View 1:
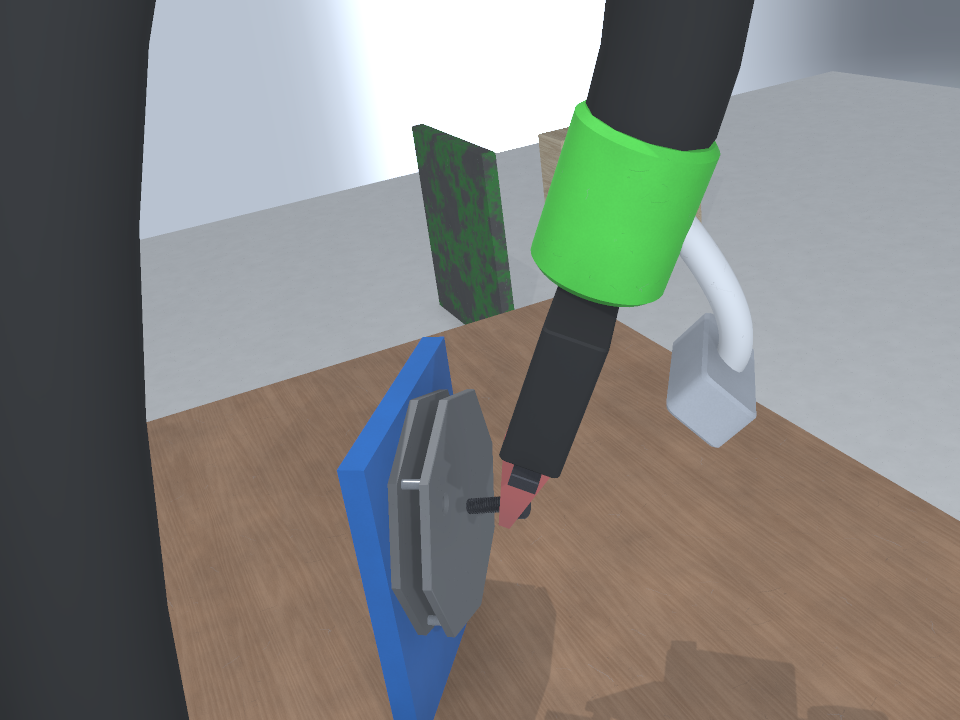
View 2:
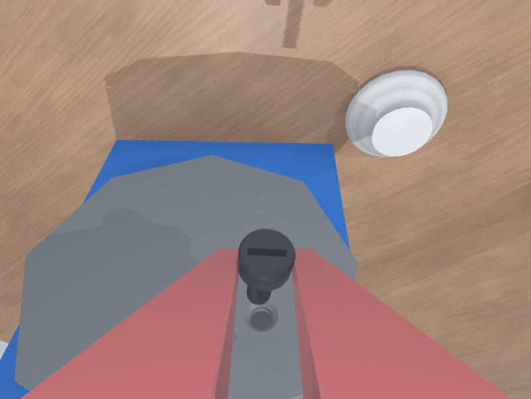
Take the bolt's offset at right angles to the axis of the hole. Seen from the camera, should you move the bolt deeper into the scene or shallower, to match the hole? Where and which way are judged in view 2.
Shallower

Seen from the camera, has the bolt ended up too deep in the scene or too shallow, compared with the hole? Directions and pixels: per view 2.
Too deep

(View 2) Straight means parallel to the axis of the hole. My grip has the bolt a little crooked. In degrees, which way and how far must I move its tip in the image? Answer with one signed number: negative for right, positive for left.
-5°

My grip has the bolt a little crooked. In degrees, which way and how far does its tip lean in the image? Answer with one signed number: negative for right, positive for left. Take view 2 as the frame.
5°

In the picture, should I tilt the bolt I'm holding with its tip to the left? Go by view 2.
No

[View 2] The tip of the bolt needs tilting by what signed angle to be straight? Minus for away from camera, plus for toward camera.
+10°

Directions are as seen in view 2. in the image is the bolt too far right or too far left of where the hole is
too far left

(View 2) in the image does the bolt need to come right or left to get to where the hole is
right
